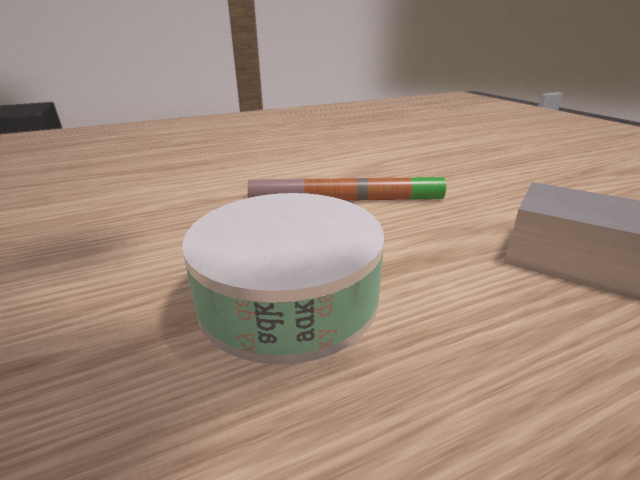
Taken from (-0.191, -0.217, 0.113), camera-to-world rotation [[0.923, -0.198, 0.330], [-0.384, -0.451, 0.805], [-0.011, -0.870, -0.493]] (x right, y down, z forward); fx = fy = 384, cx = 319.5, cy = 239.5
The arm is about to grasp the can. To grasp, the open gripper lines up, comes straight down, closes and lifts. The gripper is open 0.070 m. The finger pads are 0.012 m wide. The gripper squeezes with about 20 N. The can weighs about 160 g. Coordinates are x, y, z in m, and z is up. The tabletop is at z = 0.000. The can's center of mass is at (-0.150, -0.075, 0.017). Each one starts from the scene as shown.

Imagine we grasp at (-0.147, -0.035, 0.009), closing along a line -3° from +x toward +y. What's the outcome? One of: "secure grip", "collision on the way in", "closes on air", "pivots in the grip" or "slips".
slips

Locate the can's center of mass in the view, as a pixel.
(286, 264)

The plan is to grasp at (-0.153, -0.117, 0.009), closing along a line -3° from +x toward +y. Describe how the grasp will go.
It slips out as the fingers close.
